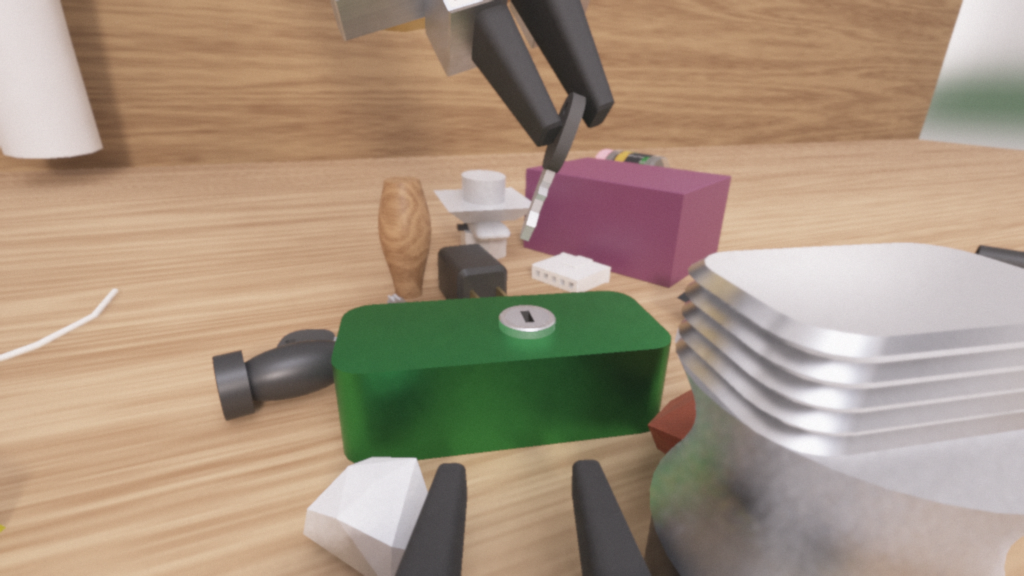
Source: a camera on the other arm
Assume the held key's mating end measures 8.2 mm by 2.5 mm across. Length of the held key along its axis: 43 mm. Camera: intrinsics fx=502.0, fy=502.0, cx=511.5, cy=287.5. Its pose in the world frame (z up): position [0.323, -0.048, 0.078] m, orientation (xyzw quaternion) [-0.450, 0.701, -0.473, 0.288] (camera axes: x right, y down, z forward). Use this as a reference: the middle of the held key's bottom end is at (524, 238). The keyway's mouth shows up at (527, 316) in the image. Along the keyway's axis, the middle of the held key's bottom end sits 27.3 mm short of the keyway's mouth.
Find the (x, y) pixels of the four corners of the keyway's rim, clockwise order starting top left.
(519, 311), (528, 310), (535, 322), (525, 322)
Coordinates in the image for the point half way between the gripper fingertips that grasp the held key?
(576, 127)
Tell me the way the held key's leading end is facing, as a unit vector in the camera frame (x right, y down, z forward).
[-0.34, 0.90, 0.27]
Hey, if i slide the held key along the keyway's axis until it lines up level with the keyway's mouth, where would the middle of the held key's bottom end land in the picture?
(521, 320)
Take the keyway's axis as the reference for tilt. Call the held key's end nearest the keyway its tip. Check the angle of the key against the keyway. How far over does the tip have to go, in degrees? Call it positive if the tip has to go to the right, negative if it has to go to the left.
+18.1°
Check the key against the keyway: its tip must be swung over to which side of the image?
Right
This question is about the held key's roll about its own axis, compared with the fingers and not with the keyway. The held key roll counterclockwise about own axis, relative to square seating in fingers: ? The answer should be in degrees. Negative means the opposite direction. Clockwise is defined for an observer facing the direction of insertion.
-20.7
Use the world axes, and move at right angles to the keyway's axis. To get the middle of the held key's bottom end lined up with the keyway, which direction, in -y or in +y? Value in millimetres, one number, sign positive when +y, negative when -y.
-3.1
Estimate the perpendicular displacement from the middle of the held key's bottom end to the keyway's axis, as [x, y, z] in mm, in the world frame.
[2.0, -3.1, 0.0]
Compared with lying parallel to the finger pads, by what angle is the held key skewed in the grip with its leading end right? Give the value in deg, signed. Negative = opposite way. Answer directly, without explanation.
-36.8
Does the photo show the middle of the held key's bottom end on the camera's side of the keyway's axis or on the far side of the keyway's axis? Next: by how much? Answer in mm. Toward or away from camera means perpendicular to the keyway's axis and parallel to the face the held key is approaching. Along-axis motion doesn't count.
3.2 mm to the camera's side
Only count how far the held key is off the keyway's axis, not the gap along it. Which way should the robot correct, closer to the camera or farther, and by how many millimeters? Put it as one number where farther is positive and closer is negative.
+3.2 mm
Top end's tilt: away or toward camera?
away
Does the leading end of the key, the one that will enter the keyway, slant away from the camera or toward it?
toward
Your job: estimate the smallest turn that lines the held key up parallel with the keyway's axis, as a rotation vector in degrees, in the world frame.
[-19, 3, 0]
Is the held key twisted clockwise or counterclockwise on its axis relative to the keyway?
clockwise
